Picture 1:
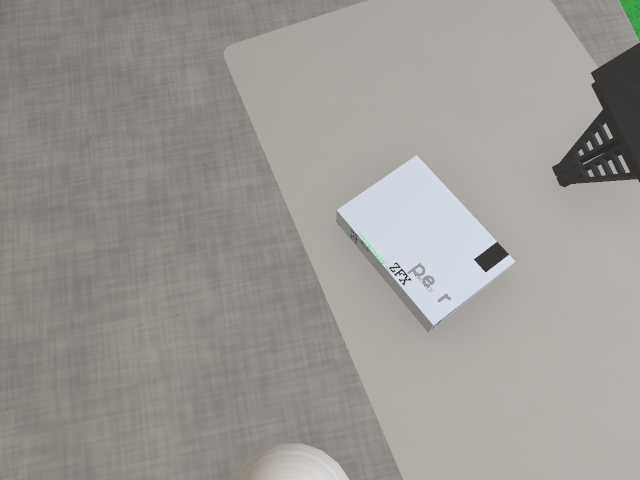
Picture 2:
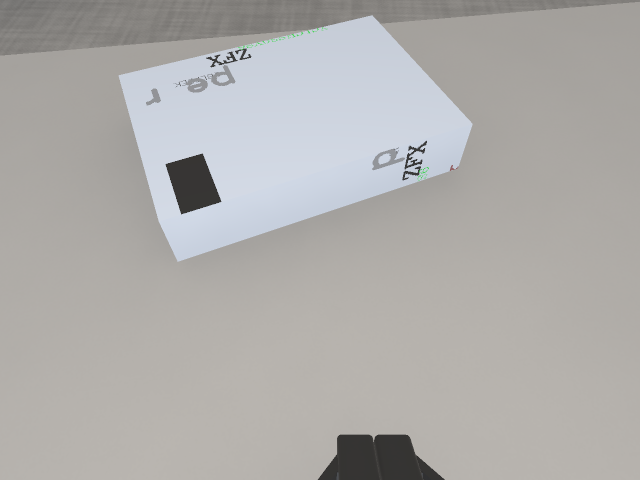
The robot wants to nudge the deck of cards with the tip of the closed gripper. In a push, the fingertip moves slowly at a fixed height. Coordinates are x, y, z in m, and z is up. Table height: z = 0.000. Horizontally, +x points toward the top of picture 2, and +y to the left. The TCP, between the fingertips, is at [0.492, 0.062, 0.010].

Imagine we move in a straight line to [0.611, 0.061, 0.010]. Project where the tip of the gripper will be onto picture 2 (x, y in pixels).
[355, 87]

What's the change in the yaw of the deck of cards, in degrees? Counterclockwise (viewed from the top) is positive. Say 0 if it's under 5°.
38

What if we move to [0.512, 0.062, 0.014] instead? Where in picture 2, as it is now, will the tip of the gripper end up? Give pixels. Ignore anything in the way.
[368, 348]

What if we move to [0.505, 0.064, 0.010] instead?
[361, 385]

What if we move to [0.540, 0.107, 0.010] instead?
[192, 255]

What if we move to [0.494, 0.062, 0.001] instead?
[369, 451]
